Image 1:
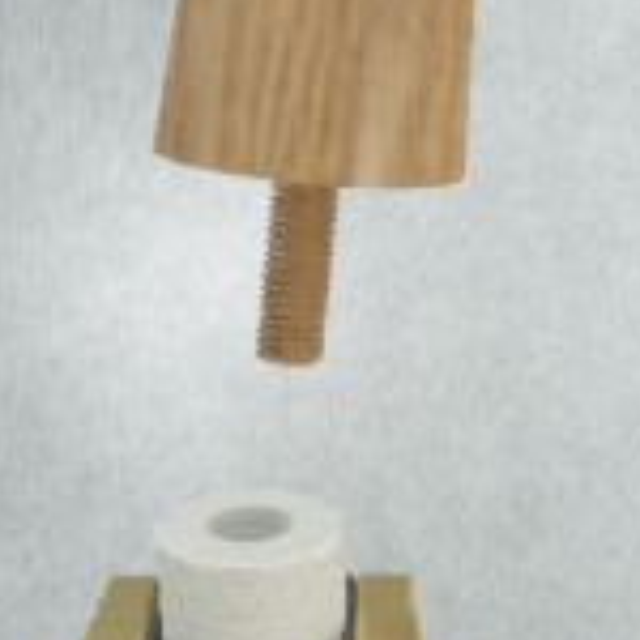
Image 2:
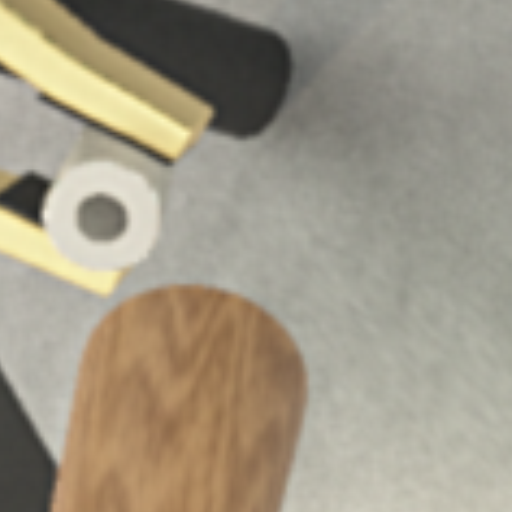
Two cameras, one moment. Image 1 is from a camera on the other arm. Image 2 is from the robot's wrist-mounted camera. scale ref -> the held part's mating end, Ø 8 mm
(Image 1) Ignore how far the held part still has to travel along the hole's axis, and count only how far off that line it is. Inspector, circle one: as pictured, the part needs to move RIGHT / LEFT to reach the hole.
Left
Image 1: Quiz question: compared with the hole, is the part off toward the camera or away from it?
Away from it
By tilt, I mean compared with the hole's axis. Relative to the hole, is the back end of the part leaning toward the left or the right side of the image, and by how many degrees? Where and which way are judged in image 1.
Toward the right side, 6 degrees
